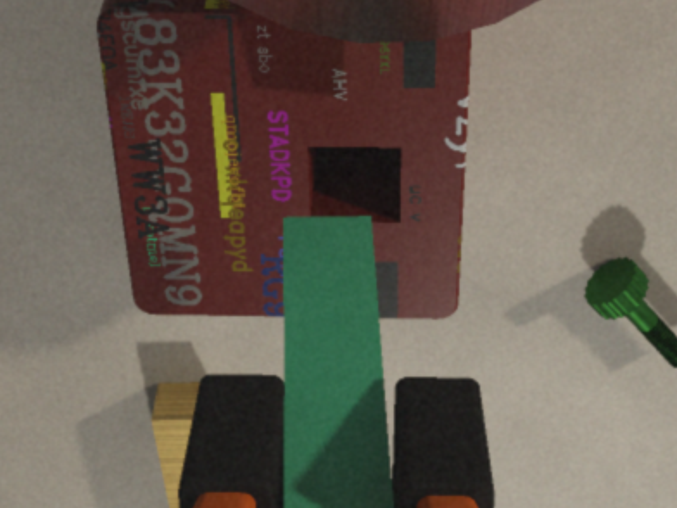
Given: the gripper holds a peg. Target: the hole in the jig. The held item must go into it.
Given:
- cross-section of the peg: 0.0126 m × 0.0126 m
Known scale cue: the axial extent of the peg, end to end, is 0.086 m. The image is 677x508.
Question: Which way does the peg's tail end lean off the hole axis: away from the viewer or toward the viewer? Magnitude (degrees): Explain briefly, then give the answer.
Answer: If it were straight, the peg would be seen about 38° from end-on
It's seen about 37° from end-on
Its tail end leans 38 - 37 = 1° toward the viewer, so its tip points away from the viewer
Answer: 1 degree toward
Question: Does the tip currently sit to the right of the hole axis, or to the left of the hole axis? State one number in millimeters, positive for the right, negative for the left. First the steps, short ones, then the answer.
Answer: Tip at (327, 251), hole at (354, 185)
Gap along the axis ≈ 17.0 mm
Pushed straight in, it lands at (332, 183)
Its miss has a component of 22.5 px to the left
Scale that way ≈ 6.48 px/mm
Offset = 22.5 / 6.48 = 3.5 mm
Answer: -3.5
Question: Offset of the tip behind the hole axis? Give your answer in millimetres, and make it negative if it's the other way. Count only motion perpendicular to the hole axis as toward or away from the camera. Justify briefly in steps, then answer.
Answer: Tip at (327, 251), hole at (354, 185)
Gap along the axis ≈ 17.0 mm
Pushed straight in, it lands at (332, 183)
Its miss has a component of 0.5 px toward the viewer
Scale that way ≈ 5.28 px/mm
Offset = 0.5 / 5.28 = 0.1 mm
Answer: -0.1
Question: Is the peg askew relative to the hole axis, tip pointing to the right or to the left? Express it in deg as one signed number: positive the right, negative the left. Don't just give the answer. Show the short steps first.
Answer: Tip at (327, 251)
50 mm back along its center line: (337, 500)
If it were straight, that would be at (308, 506)
The difference has a component of 28.0 px to the right
At about 8.21 px/mm, that's 28.0 / 8.21 = 3.4 mm
Its tail end leans asin(3.4 / 50) = 4° that way, so its tip points to the left
Answer: -4
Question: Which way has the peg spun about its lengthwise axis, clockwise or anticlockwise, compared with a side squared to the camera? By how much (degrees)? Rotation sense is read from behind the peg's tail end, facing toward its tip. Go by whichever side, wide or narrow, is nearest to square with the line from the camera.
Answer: 2 degrees clockwise
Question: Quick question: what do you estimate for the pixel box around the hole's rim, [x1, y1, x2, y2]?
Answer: [307, 146, 401, 222]
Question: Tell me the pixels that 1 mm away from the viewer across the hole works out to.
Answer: 5.3
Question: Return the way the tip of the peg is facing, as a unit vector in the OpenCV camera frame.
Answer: [-0.04, -0.65, 0.76]
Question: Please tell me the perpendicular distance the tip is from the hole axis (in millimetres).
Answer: 3.5
